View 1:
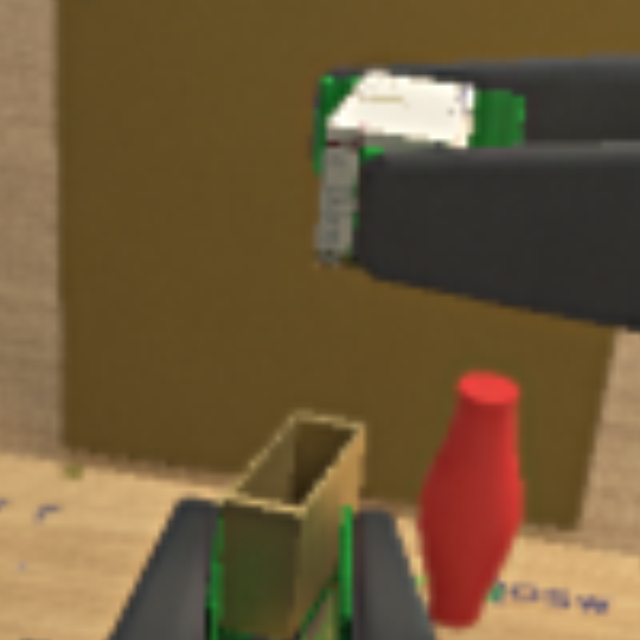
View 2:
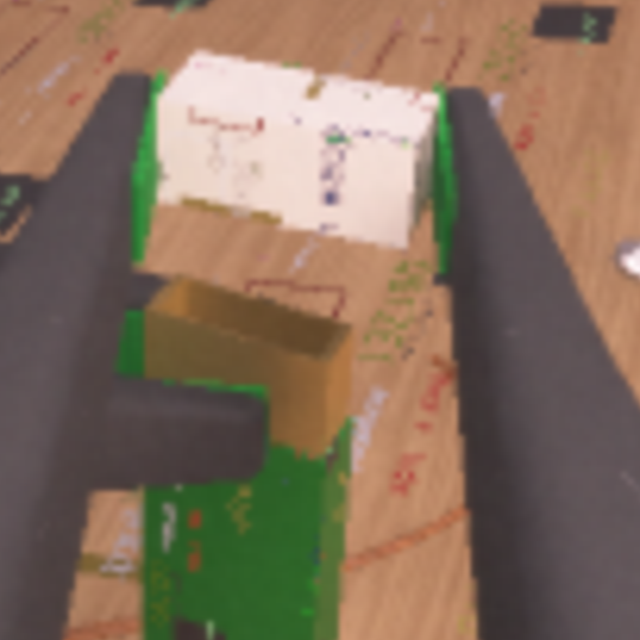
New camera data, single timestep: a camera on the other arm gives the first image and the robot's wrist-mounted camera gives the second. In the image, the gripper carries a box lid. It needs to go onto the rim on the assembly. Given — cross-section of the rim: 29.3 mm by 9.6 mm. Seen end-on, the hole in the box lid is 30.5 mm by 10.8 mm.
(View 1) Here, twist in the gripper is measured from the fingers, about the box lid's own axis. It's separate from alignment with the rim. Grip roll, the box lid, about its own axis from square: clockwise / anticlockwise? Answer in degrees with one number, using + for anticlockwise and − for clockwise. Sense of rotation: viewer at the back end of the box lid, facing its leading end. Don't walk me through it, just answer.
-16
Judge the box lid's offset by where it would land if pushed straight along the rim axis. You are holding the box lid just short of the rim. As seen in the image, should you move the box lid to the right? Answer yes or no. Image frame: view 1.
No
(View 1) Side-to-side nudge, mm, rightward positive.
-9 mm
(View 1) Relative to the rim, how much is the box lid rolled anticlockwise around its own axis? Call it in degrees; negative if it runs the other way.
+7
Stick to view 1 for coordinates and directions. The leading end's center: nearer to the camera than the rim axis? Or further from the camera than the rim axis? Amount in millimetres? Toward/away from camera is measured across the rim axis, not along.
further, 7 mm
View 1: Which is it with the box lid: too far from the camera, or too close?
Too far from the camera, 7 mm.
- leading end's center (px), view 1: (392, 234)
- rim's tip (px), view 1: (299, 459)
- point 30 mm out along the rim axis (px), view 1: (319, 225)
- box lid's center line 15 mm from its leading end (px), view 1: (406, 110)
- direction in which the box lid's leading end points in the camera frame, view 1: [-0.12, 0.89, 0.45]
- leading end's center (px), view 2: (296, 199)
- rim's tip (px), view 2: (250, 316)
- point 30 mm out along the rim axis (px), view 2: (255, 144)
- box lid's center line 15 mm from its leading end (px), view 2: (301, 101)
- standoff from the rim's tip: 28 mm
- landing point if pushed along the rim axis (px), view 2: (288, 361)
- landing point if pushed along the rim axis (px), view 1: (370, 442)
